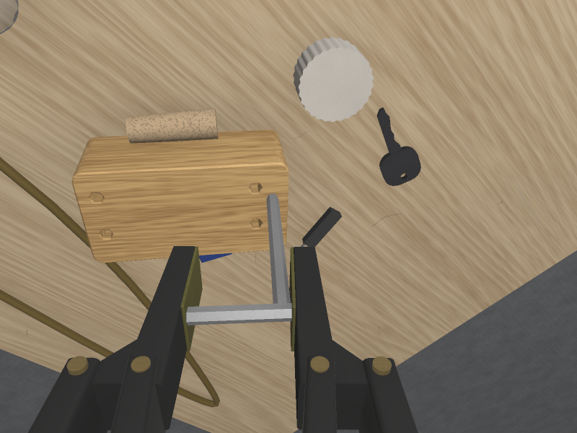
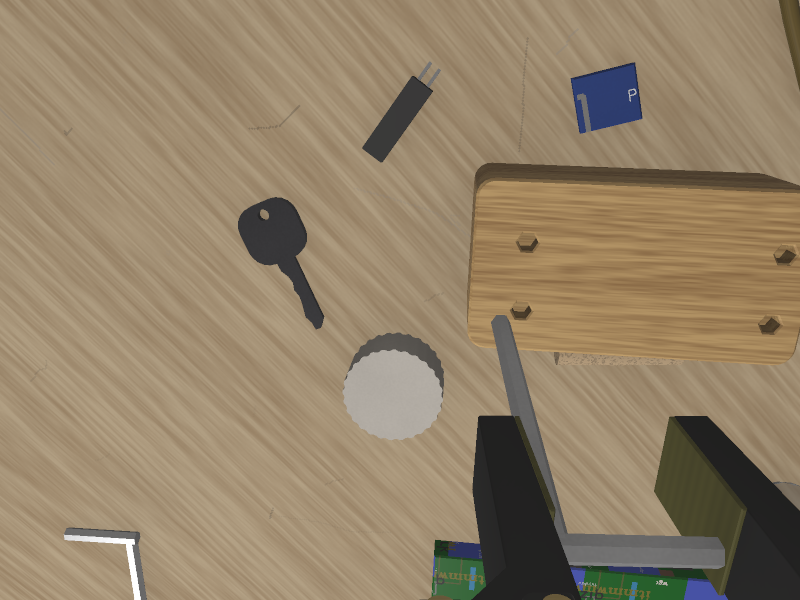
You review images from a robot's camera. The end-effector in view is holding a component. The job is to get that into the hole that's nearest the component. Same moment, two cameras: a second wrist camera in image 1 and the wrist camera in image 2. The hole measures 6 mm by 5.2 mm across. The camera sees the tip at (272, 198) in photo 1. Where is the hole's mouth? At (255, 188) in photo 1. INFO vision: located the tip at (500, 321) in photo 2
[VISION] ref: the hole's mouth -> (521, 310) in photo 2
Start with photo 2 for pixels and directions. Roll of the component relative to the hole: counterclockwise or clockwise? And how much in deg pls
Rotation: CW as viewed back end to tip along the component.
0.0°
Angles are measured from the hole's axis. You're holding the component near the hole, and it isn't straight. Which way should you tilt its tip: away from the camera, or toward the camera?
away
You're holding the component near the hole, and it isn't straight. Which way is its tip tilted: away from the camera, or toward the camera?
toward
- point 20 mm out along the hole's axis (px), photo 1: (259, 213)
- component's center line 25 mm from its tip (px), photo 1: (274, 224)
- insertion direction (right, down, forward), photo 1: [-0.15, -0.58, 0.80]
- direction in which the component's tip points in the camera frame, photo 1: [-0.07, -0.46, 0.89]
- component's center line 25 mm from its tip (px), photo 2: (512, 371)
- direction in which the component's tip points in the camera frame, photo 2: [0.01, -0.46, 0.89]
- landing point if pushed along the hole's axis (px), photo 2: (498, 310)
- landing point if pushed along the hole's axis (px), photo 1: (269, 186)
